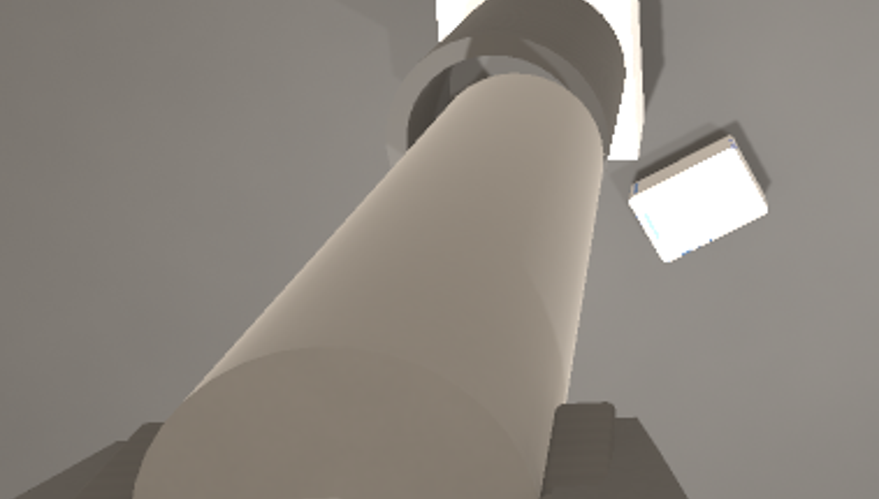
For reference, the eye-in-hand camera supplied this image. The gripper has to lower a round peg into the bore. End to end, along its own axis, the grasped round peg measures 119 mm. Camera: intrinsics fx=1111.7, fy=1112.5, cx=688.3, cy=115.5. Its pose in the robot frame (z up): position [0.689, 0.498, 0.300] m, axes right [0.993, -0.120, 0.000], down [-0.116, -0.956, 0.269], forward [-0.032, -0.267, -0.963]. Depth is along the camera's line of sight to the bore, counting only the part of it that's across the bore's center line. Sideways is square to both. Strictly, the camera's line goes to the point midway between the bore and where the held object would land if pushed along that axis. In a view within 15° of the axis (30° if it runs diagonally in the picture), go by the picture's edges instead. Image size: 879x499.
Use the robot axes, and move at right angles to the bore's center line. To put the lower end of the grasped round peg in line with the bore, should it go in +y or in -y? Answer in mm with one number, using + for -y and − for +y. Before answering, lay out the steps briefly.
Move right ≈ -4.4 mm, along [0.81, -0.58, 0.00]
Move away from the camera ≈ 3.0 mm, along [-0.58, -0.81, 0.00]
y: -4.4 × -0.58 + 3.0 × -0.81 = 0.1 mm
So: -0.1

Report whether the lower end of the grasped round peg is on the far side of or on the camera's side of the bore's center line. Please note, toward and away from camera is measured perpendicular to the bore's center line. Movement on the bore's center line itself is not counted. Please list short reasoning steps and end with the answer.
Leading end at (517, 157), bore at (497, 144)
Gap along the axis ≈ 10.1 mm
Pushed straight in, it lands at (525, 141)
Its miss has a component of 15.2 px towards the camera
Scale that way ≈ 5.02 px/mm
Offset = 15.2 / 5.02 = 3.0 mm
So: Camera's side

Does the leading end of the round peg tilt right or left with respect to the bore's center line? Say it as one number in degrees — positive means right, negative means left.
0

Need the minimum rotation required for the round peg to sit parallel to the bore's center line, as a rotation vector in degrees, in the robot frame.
[3, -2, 0]

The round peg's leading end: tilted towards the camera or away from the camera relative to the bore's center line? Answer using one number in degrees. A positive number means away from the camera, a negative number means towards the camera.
+4

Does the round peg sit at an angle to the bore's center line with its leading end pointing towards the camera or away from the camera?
Away

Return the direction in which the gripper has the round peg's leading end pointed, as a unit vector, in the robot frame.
[-0.04, -0.06, -1.00]

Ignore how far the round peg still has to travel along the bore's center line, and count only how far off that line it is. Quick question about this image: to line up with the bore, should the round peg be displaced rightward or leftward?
It should be displaced leftward.
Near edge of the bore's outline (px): (538, 66)
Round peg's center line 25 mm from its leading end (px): (499, 196)
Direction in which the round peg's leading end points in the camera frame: [-0.04, -0.21, 0.98]
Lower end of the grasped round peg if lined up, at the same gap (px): (488, 160)
